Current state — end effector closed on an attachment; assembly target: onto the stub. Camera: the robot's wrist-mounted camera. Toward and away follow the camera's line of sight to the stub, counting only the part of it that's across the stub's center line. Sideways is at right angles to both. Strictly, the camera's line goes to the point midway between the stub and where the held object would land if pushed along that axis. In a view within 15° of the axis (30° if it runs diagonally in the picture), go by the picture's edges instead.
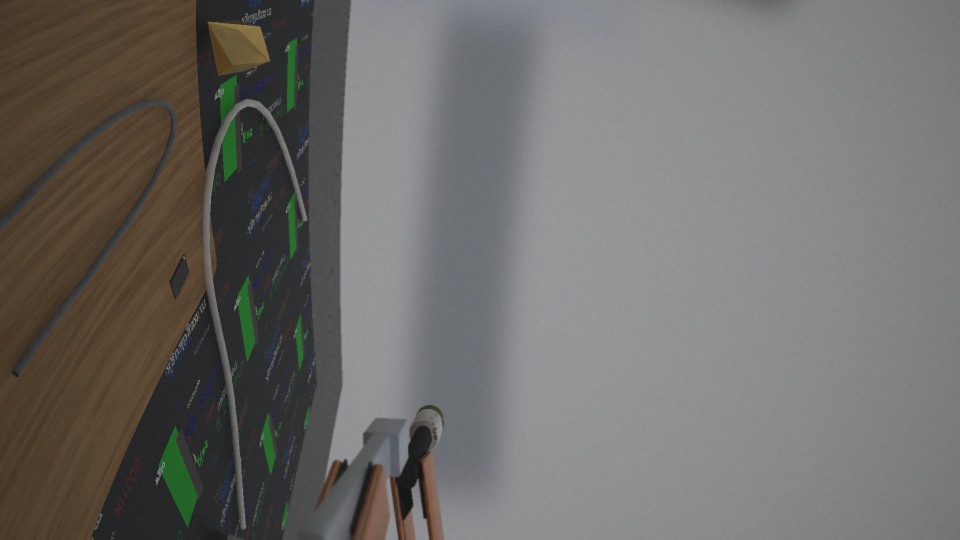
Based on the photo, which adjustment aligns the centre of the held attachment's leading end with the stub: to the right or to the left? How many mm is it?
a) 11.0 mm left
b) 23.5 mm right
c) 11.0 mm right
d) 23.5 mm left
c
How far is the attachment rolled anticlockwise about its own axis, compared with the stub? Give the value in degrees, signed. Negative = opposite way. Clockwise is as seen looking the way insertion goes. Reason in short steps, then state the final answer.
Across its leading end, its midline runs from (375, 437) to (408, 439)
Matched to the stub, that would run from (375, 439) to (407, 437)
So it's rolled about 7° clockwise
So: -7
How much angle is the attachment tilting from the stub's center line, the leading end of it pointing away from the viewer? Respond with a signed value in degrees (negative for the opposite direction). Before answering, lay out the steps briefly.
Leading end at (391, 438)
50 mm back along its center line: (356, 494)
If it were straight, that would be at (356, 494)
The difference has a component of 0.0 px toward the viewer
At about 3.3 px/mm, that's 0.0 / 3.3 = 0.0 mm
Its rear end leans asin(0.0 / 50) = 0° that way
So: 0
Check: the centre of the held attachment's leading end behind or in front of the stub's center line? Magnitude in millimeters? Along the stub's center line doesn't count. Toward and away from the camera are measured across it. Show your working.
Leading end at (391, 438), stub at (406, 476)
Gap along the axis ≈ 15.7 mm
Pushed straight on, it lands at (399, 425)
Its miss has a component of 42.0 px toward the viewer
Scale that way ≈ 2.42 px/mm
Offset = 42.0 / 2.42 = 17.4 mm
So: in front, 17.4 mm
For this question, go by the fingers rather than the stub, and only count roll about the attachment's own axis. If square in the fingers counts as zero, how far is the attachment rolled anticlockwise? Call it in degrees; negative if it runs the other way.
1
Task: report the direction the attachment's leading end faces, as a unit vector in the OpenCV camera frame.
[0.03, 0.01, 1.00]
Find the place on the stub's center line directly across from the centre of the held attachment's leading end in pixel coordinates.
(399, 492)
